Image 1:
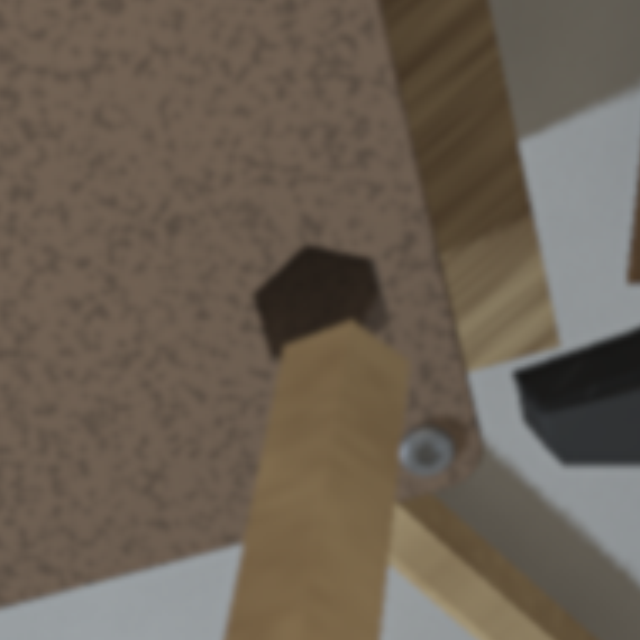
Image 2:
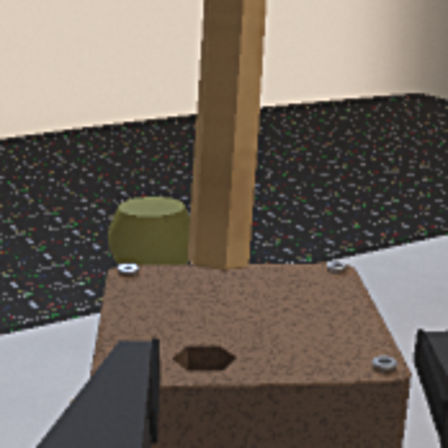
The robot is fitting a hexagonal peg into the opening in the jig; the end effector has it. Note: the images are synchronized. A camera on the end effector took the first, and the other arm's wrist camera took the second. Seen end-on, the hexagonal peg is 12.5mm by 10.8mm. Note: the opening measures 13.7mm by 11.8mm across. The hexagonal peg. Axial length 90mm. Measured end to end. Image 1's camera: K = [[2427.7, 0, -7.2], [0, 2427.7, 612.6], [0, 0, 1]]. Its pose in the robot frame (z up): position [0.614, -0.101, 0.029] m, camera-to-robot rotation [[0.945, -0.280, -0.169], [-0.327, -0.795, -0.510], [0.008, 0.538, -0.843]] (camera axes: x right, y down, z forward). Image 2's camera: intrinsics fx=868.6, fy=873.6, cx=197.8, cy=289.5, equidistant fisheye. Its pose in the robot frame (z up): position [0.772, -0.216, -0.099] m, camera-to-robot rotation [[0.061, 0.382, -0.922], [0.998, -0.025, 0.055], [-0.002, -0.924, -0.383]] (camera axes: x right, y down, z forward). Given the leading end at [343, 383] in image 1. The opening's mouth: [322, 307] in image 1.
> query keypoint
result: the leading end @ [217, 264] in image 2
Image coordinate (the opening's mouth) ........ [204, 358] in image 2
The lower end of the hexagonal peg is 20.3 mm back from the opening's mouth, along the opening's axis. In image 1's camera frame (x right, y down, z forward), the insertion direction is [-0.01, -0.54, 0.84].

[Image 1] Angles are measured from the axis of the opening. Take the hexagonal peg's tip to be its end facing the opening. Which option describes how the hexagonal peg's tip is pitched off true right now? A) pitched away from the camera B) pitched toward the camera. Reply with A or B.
A

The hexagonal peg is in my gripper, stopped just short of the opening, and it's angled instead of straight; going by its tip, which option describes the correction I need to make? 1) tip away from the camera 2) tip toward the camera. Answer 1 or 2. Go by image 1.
2

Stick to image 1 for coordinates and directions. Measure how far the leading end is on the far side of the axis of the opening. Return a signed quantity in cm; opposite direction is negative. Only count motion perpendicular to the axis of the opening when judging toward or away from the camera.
-0.3

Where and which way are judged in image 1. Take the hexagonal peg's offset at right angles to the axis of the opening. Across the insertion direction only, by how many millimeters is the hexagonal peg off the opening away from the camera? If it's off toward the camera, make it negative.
-3 mm

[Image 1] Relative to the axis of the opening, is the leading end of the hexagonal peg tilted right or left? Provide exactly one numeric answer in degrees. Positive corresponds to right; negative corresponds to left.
+10.6

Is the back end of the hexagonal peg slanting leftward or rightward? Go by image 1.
It slants leftward.

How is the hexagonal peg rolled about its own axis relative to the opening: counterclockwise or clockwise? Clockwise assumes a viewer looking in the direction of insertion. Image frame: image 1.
Clockwise

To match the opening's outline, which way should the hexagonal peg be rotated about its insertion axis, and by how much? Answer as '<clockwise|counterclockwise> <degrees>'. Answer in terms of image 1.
counterclockwise 19.7
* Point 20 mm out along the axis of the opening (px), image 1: [350, 406]
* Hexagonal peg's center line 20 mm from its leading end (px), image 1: [326, 492]
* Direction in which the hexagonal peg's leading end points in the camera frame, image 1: [0.19, -0.52, 0.83]
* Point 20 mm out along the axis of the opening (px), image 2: [204, 266]
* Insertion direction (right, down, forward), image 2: [0.00, 0.92, 0.38]
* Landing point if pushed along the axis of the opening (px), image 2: [216, 357]
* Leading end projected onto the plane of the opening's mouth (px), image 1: [315, 284]

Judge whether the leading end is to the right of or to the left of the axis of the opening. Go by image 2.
Right

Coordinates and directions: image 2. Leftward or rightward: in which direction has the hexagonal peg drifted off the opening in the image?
Rightward
